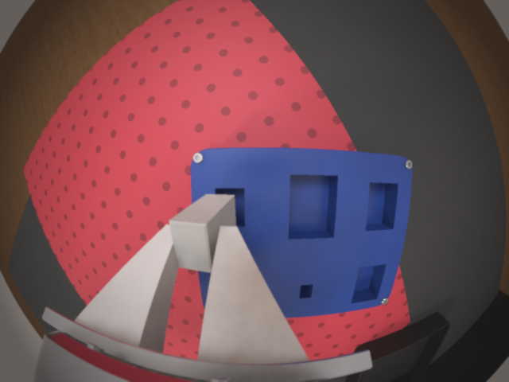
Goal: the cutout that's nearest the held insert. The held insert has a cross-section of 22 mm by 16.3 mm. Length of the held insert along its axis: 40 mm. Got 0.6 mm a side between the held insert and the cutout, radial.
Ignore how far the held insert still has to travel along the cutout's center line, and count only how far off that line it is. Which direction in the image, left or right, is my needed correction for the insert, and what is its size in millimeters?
Right, 3 mm
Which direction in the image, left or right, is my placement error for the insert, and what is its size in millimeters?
Left, 3 mm
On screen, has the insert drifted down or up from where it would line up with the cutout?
Down
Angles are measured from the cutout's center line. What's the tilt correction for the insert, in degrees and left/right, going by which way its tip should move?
8.3° left
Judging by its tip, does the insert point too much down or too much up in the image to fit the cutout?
up
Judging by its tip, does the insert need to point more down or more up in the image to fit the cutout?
down
